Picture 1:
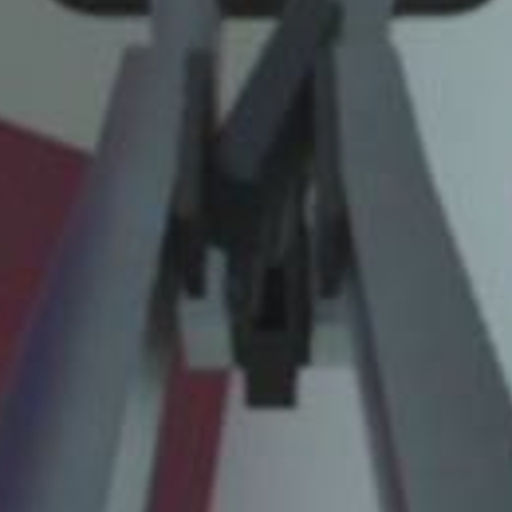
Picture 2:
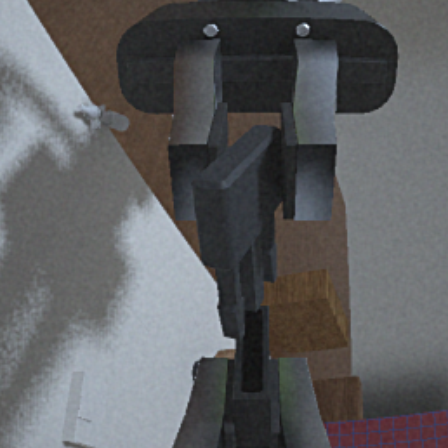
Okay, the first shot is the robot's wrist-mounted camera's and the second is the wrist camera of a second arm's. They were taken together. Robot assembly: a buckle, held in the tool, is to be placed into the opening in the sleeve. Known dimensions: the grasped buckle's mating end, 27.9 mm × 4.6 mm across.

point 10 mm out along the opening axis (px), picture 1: (268, 220)
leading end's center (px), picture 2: (251, 304)
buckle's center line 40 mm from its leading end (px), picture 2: (241, 153)
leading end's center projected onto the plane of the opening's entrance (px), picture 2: (252, 331)
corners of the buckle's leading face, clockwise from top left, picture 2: (261, 273), (277, 276), (240, 340), (222, 336)
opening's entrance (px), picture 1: (269, 256)
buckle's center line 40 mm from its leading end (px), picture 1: (279, 78)
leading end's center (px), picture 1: (269, 250)
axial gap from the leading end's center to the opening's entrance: 10 mm

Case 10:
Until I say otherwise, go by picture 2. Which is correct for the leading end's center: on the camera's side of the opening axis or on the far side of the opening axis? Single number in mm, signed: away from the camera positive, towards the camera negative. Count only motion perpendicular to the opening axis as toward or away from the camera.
5

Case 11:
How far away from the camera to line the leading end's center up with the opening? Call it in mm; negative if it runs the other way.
-5
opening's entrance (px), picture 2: (252, 347)

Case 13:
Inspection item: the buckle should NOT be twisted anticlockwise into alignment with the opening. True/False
False
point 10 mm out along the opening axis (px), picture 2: (251, 319)
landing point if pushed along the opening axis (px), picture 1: (270, 284)

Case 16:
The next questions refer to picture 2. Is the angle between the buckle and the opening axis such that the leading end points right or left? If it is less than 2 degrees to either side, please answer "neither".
right

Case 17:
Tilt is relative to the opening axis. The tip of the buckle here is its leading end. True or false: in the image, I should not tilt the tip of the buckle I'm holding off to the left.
False

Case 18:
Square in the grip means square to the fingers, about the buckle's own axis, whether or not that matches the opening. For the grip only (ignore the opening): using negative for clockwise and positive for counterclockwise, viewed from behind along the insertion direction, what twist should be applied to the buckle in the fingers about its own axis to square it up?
21°

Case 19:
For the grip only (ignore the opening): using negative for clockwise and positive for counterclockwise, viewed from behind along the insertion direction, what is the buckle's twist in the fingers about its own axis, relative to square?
-21°
